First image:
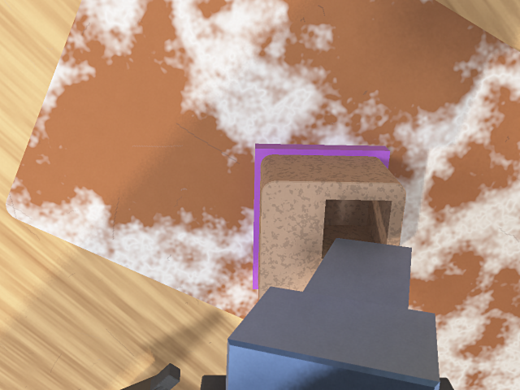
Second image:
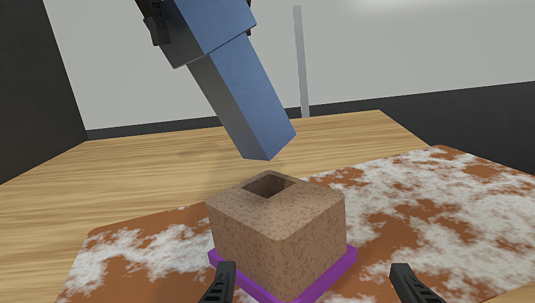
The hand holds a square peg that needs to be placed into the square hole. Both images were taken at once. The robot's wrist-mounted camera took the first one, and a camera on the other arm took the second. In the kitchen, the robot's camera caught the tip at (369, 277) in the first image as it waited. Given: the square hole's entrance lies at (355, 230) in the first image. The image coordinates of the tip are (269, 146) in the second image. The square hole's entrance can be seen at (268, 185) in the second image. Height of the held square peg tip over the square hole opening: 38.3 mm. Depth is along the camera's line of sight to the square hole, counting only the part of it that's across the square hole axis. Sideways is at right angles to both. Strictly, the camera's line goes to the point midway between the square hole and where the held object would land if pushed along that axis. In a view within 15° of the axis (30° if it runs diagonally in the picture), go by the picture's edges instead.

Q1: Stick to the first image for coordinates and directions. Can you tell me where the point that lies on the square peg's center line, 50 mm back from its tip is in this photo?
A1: (357, 319)

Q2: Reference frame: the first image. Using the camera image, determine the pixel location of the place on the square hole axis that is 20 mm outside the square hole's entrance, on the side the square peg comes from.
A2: (363, 246)

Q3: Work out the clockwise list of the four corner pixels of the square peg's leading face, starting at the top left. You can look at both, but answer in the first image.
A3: (336, 237), (411, 247), (404, 318), (330, 305)

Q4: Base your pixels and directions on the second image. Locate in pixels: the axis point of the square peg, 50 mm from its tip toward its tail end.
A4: (240, 95)

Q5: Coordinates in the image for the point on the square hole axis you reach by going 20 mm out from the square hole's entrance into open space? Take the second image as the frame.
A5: (265, 164)

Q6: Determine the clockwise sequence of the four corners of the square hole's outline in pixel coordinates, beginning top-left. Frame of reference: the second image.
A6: (240, 187), (269, 173), (296, 182), (267, 198)

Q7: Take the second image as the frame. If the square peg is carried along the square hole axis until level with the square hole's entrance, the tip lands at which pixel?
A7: (274, 187)

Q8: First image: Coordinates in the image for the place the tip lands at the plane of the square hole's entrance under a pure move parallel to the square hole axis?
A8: (355, 243)

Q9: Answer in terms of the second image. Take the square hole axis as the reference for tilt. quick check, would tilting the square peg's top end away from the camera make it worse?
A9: no

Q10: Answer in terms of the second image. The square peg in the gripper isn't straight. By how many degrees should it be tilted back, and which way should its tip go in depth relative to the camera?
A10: 5°, tip toward the camera

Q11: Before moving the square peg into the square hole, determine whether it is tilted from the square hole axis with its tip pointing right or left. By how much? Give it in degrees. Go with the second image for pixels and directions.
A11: right, 20°

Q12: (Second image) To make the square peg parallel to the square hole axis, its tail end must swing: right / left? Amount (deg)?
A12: right, 20°

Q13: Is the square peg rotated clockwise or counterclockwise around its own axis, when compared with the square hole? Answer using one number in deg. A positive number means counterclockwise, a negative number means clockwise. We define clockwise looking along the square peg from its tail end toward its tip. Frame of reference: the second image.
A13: 0

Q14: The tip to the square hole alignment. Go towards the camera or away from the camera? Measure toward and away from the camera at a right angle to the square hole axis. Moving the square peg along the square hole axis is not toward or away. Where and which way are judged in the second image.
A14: away

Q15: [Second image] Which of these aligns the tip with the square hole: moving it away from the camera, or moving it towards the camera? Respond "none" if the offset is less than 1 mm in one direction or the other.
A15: away
